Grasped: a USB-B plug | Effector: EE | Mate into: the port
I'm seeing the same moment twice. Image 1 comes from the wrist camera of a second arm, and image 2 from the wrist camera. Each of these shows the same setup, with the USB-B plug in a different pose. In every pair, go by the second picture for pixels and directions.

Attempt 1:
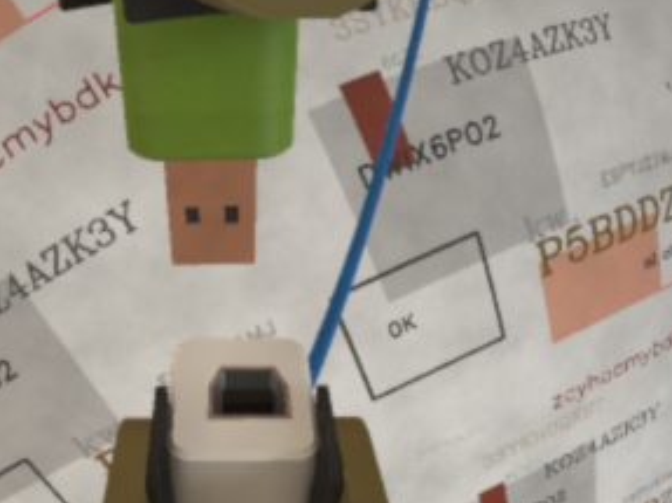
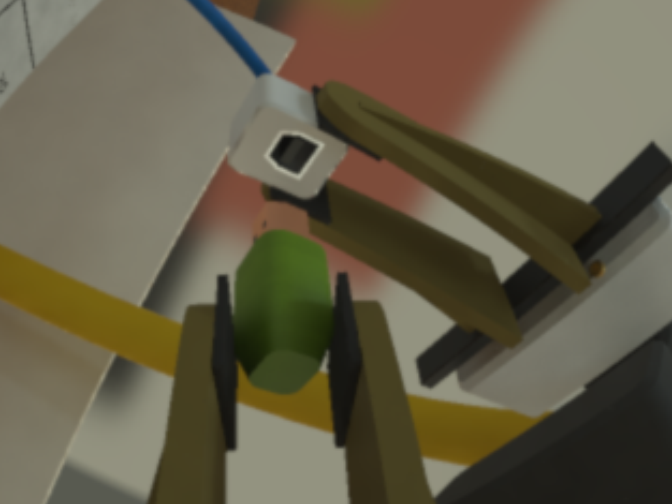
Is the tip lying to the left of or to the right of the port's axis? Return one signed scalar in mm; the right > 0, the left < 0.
-3.7
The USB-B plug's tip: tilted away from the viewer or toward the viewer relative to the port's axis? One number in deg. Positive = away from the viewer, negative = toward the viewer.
0
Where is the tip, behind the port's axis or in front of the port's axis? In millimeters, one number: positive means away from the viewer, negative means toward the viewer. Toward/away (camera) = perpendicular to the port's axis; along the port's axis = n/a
2.2

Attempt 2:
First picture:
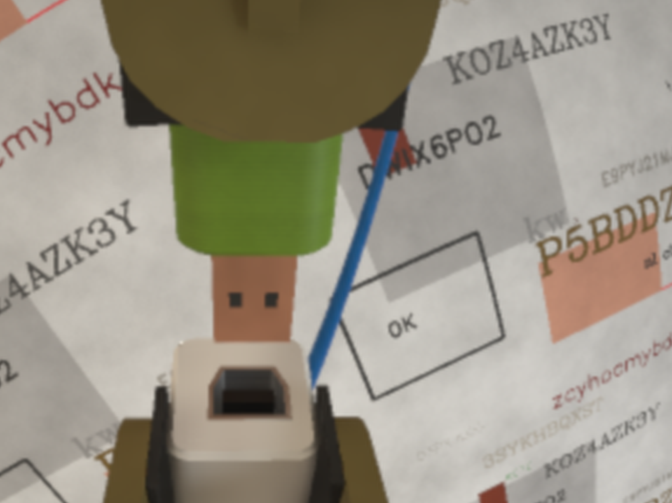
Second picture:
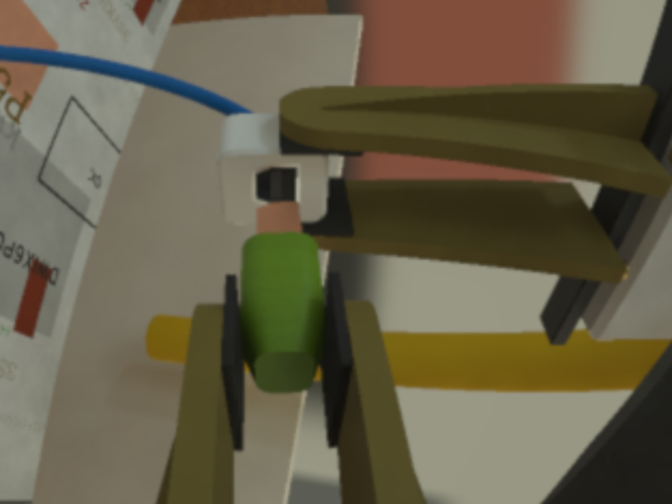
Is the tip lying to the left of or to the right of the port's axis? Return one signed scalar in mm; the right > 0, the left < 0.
0.0
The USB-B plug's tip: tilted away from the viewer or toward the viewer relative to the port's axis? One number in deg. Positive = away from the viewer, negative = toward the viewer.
0
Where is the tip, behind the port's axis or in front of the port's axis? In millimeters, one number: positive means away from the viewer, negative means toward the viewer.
0.0
